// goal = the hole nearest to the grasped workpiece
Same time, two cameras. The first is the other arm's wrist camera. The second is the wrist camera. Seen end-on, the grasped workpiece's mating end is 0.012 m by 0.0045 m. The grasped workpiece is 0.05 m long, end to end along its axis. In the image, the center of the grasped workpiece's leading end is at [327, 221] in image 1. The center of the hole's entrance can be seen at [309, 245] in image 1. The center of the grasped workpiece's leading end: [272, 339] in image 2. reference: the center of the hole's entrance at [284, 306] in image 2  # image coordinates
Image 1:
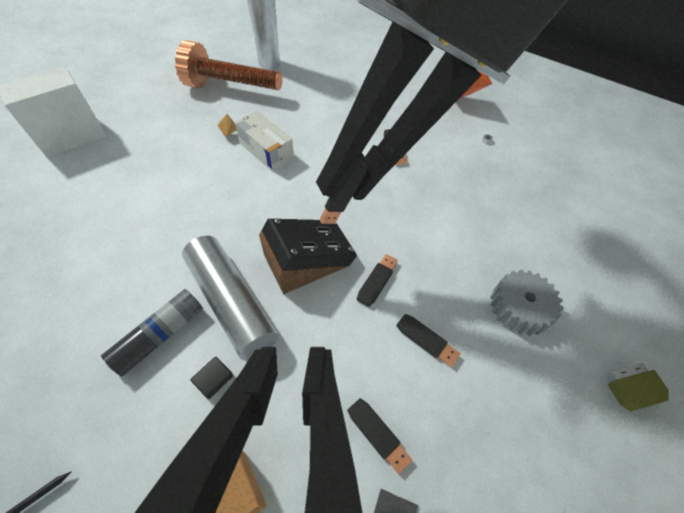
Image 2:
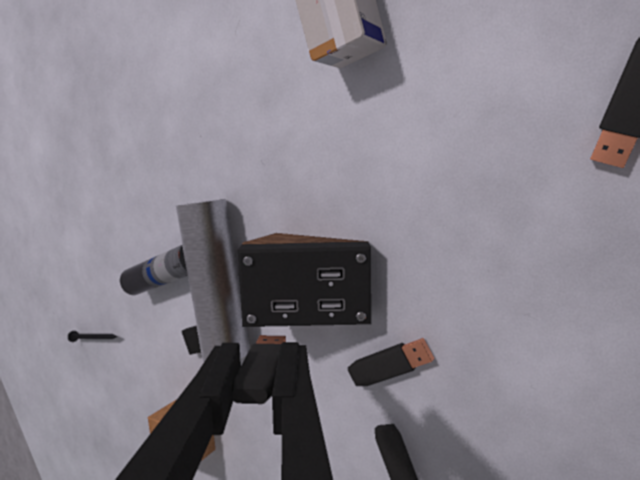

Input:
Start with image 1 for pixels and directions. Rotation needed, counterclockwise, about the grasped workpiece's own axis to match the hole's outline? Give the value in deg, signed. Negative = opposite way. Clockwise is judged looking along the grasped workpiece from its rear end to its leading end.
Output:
1

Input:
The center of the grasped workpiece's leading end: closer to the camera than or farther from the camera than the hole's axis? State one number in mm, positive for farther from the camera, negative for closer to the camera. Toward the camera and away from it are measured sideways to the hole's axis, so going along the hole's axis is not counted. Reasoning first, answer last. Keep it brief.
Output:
Image 1: leading end at [327, 221], hole at [309, 245]
Image 2: leading end at [272, 339], hole at [284, 306]
Let g be the gap along the axis, d the offset away from image 1's camera, and s the offset to the right in image 1
s ≈ 1.7 mm
In image 1 it looks 21.1 mm out along the axis: 0.8 g + 0.6 d = 21.1
In image 2 it looks 16.0 mm out along the axis: 0.35 g - 0.77 d + 0.53 s = 16.0
Solving: g = 30.6 mm, d = -5.7 mm
Answer: -5.7

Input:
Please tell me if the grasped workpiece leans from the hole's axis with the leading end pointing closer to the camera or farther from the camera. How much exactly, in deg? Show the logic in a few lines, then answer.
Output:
If it were straight, the grasped workpiece would be seen about 58° from end-on
It's seen about 56° from end-on
Its rear end leans 58 - 56 = 2° closer to the camera, so its leading end points farther from the camera
Answer: 2° farther

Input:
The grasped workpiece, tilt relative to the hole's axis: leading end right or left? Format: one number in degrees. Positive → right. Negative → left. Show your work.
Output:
Leading end at [327, 221]
30 mm back along its center line: [345, 188]
If it were straight, that would be at [347, 189]
The difference has a component of 2.6 px left
At about 1.51 px/mm, that's 2.6 / 1.51 = 1.7 mm
Its rear end leans asin(1.7 / 30) = 3° that way, so its leading end points right
Answer: 3
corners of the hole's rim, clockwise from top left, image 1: [301, 243], [314, 242], [316, 247], [303, 247]
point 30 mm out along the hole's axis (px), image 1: [327, 217]
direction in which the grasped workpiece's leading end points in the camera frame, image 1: [-0.43, 0.67, 0.60]
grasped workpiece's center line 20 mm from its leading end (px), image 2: [265, 358]
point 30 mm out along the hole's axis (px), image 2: [279, 328]
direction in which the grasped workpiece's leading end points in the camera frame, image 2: [0.06, -0.17, 0.98]
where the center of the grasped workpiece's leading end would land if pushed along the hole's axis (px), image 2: [279, 315]
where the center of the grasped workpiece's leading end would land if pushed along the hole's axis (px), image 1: [308, 250]

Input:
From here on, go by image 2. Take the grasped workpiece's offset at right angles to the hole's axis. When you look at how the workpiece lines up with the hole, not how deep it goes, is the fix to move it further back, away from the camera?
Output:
No
